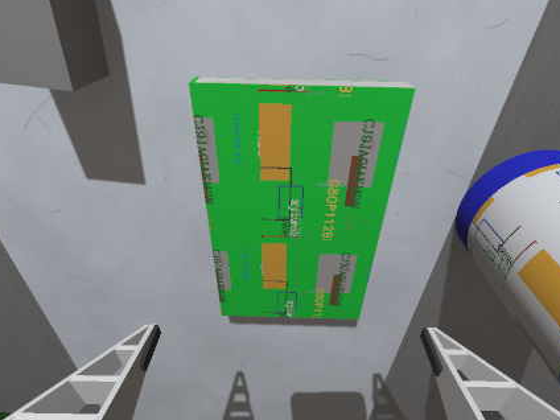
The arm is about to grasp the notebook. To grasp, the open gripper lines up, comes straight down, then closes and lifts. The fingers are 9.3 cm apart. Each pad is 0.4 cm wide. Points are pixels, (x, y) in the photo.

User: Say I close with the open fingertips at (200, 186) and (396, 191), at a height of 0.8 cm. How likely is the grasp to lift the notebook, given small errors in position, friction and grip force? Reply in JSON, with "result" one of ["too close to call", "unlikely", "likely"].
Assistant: {"result": "likely"}
